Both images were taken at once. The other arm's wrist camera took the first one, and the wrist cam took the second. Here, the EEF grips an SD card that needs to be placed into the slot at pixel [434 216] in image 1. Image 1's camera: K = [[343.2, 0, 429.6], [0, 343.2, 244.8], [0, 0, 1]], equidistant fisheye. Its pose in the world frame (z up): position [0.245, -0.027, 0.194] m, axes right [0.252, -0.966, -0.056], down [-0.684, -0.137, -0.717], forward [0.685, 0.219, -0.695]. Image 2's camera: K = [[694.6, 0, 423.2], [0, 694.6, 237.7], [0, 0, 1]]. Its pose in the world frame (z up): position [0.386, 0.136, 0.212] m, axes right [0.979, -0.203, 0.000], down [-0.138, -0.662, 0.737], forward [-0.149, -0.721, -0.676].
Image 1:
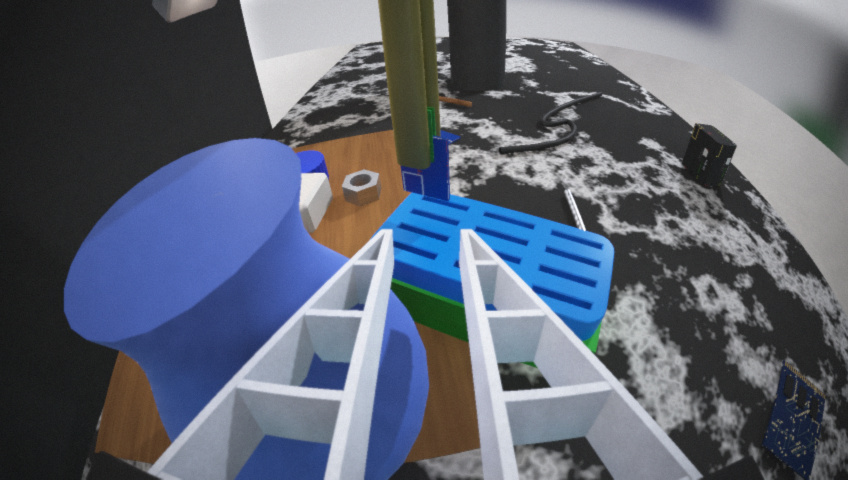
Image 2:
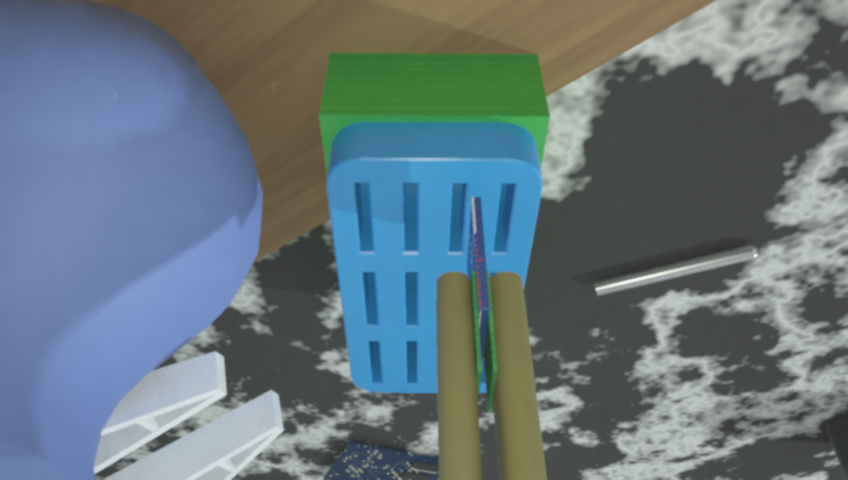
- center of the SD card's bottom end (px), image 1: (426, 194)
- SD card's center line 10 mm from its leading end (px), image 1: (424, 177)
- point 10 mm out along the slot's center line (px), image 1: (433, 199)
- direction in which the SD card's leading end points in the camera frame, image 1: [0.06, 0.72, 0.70]
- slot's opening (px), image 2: (457, 220)
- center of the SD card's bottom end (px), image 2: (473, 232)
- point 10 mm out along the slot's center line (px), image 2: (458, 249)
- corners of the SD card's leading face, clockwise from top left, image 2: (471, 196), (480, 196), (475, 264), (466, 264)
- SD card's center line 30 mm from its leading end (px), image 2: (480, 335)
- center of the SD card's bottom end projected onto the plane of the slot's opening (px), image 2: (471, 205)
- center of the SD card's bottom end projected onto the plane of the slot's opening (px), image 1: (427, 209)

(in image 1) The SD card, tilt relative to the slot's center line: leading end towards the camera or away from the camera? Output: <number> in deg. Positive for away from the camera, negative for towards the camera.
0.0

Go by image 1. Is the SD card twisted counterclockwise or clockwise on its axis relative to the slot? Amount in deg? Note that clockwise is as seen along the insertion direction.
counterclockwise, 0.5°

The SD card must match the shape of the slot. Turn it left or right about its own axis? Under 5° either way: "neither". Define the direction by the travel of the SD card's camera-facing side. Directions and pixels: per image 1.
neither

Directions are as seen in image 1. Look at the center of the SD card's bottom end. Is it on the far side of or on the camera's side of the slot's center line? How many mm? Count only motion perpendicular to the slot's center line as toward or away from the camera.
far side, 5.6 mm

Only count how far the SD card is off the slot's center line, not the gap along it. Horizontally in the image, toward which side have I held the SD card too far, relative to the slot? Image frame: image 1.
The left.

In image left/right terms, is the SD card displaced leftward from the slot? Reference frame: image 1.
Yes
